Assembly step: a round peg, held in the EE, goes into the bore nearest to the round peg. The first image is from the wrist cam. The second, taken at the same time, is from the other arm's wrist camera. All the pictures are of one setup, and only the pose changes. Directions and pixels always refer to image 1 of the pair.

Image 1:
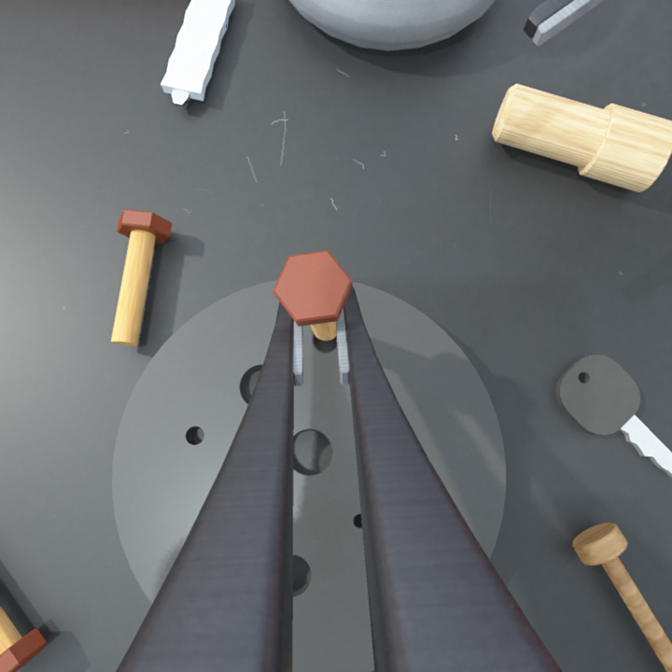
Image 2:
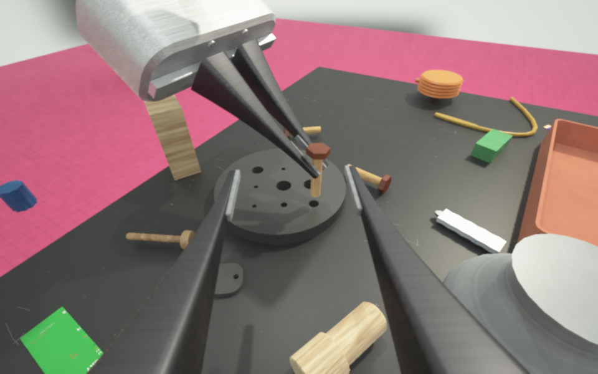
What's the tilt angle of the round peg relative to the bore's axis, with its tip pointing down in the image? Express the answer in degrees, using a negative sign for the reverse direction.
0
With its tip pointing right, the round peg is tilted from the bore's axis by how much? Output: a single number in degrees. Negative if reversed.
4
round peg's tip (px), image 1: [326, 327]
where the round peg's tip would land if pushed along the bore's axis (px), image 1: [326, 335]

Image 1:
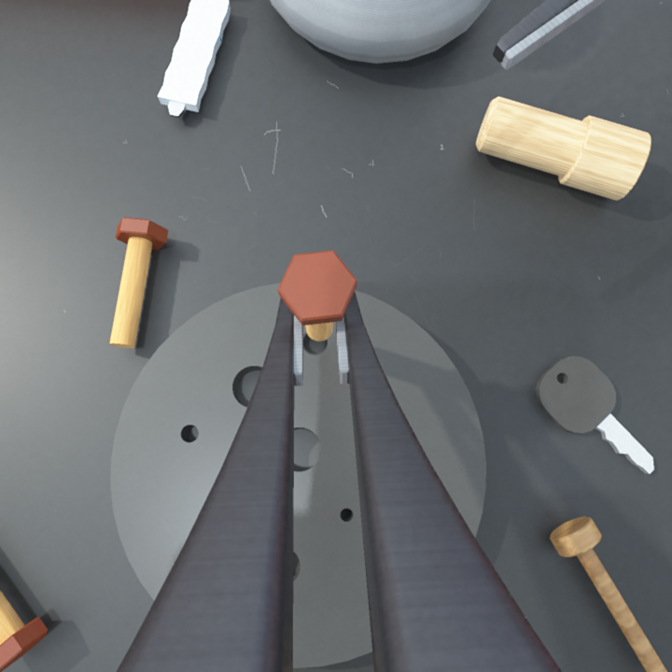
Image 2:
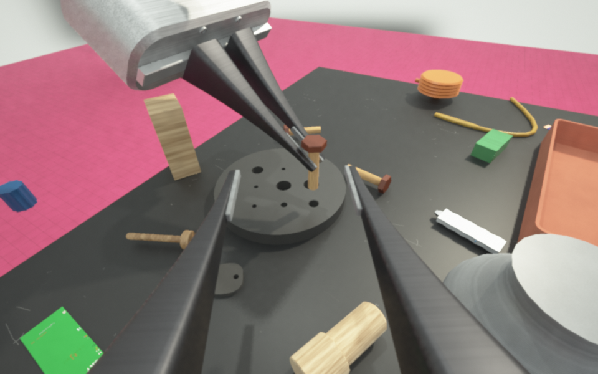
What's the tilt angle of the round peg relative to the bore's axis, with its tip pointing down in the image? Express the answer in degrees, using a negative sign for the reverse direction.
0
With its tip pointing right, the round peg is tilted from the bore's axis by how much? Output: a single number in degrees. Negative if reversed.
0
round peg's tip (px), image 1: [319, 328]
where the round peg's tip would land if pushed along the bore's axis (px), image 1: [320, 341]

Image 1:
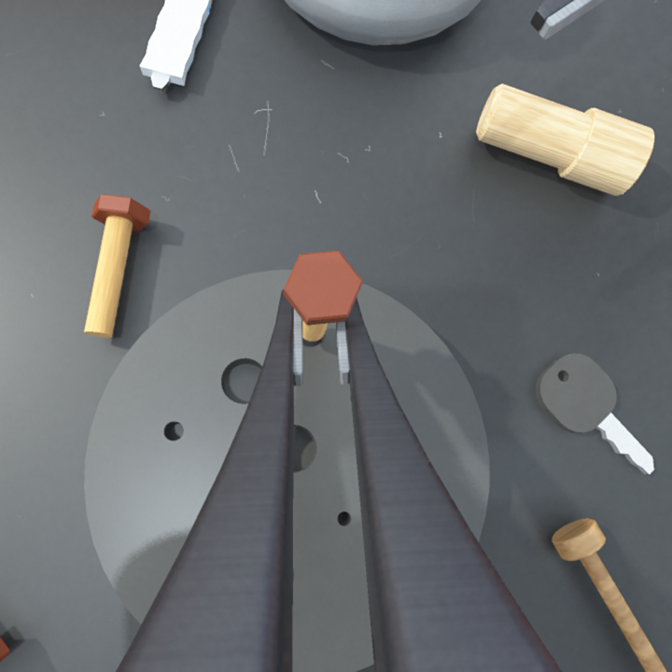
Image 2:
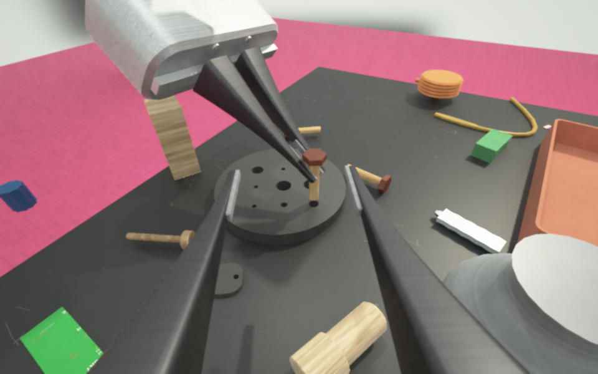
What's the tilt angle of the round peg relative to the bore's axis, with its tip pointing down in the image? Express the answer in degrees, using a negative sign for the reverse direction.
0
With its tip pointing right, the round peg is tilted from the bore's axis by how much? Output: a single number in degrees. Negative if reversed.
0
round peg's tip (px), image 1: [312, 328]
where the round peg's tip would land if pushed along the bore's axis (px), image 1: [310, 333]

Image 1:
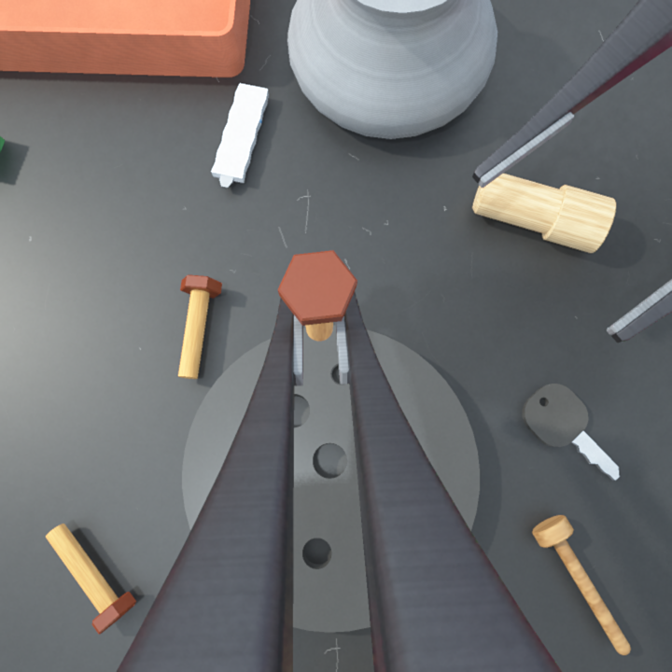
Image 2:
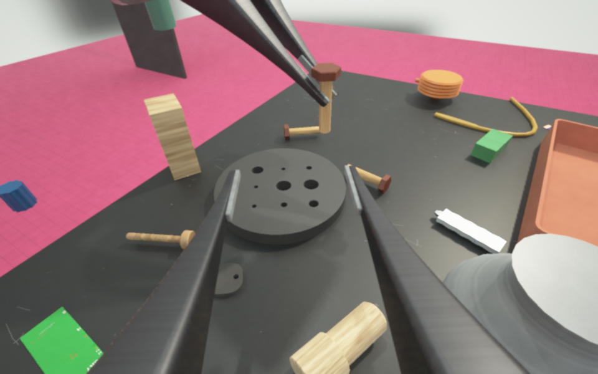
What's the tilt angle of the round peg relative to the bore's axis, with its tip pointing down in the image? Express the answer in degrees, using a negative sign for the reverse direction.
0
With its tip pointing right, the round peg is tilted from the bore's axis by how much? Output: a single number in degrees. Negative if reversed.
-2
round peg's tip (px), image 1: [319, 328]
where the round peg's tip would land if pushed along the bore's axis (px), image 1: [326, 364]
